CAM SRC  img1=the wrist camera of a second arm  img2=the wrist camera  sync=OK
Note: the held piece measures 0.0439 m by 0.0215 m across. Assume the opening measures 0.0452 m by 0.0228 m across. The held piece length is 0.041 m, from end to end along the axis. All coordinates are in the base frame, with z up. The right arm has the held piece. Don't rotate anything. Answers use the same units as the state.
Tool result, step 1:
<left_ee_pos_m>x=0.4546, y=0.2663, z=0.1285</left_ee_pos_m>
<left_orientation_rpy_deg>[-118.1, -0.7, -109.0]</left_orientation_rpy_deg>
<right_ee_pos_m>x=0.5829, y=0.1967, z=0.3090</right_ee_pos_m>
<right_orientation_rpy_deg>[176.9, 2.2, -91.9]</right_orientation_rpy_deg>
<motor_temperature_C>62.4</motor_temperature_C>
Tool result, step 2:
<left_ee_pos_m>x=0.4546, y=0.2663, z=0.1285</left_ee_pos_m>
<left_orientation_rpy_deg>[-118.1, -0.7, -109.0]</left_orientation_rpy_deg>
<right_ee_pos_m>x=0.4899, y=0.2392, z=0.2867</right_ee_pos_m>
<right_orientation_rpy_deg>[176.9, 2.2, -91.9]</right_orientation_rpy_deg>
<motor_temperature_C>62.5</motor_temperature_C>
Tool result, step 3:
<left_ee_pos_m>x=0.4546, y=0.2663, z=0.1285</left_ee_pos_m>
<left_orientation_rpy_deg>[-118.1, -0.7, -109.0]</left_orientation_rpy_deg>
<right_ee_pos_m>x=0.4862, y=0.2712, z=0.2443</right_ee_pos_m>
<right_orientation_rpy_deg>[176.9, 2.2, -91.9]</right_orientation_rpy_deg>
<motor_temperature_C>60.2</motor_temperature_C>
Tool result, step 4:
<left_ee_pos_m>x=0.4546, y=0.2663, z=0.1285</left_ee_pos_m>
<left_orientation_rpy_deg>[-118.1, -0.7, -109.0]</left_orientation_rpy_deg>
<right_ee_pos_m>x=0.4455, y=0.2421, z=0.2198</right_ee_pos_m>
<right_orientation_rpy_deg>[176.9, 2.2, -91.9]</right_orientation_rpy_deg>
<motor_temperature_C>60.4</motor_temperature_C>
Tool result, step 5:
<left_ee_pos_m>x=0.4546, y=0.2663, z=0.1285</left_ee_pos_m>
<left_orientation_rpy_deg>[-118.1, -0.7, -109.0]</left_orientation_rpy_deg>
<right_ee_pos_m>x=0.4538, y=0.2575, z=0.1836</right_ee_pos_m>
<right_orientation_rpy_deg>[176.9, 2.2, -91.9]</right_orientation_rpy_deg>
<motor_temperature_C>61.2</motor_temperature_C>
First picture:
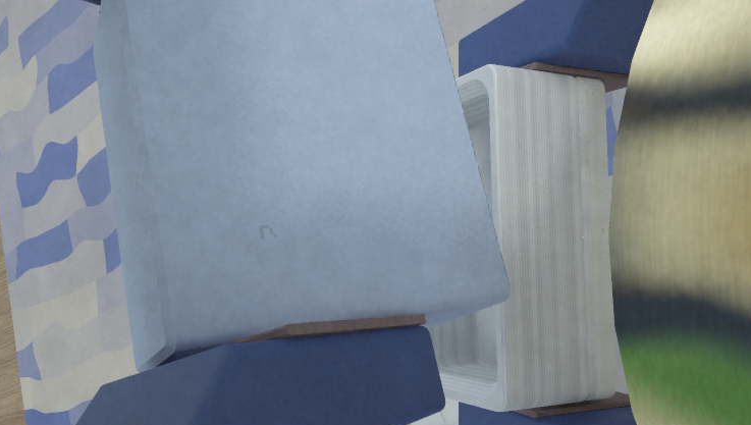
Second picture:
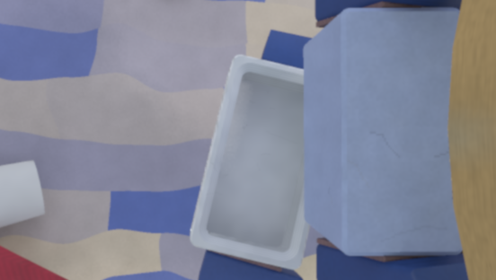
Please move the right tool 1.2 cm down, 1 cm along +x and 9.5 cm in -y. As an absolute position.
x=0.4638, y=0.1625, z=0.1716

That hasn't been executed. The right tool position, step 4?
x=0.4455, y=0.2421, z=0.2198
